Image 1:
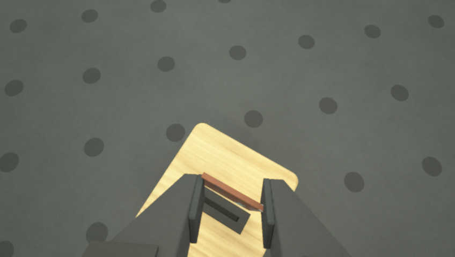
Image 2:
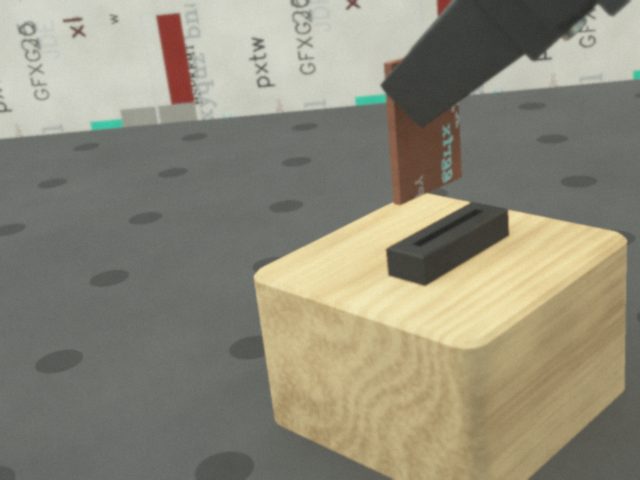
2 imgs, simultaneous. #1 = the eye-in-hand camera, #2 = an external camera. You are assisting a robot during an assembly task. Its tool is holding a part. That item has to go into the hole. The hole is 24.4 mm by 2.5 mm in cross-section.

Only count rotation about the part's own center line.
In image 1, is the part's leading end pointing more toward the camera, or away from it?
Away

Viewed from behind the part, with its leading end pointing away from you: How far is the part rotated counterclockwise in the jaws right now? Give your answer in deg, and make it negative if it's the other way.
-25
